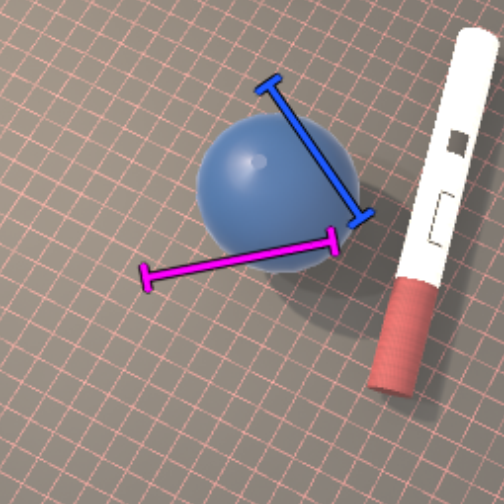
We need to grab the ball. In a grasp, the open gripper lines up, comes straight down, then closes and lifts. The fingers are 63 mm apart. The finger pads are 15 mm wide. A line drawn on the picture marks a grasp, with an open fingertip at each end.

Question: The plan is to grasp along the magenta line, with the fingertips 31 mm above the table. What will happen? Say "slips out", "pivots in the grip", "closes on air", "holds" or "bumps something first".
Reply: bumps something first
